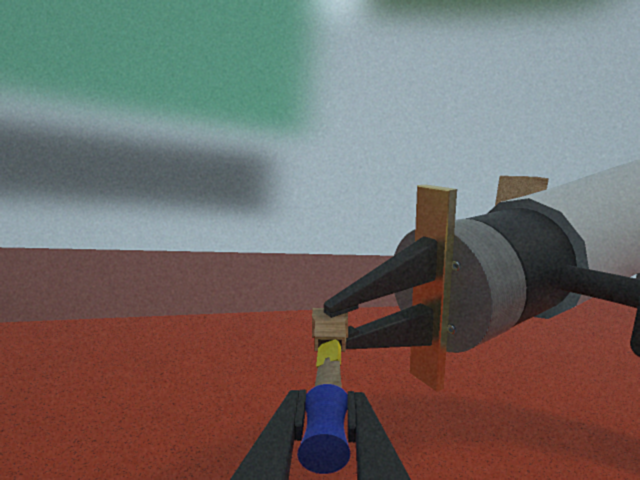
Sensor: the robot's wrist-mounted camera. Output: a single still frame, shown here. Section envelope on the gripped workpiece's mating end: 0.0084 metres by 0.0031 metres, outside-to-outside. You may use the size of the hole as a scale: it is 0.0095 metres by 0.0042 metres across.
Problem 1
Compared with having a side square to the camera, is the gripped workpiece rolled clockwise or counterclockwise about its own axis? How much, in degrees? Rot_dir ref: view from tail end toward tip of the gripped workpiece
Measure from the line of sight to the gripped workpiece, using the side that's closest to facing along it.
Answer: Counterclockwise, 26.5°
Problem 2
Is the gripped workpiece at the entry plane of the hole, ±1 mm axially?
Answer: Yes
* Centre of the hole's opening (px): (329, 344)
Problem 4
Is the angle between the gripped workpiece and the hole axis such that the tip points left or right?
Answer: Right
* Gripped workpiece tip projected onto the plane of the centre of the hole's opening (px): (329, 343)
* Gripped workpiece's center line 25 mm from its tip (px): (327, 386)
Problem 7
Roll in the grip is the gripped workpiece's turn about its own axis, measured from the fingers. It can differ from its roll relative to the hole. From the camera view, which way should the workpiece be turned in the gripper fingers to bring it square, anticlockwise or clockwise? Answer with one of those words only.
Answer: clockwise
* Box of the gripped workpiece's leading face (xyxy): [322, 339, 337, 348]
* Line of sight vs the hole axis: 30.0°
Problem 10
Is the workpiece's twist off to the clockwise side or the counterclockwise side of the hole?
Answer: counterclockwise
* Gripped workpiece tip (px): (329, 343)
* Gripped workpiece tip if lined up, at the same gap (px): (329, 344)
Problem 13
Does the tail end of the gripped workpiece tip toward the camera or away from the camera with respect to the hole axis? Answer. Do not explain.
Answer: Away
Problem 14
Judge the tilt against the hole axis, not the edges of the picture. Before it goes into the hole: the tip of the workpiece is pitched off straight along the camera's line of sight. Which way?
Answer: Toward the lens
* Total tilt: 3.3°
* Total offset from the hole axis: 0.3 mm
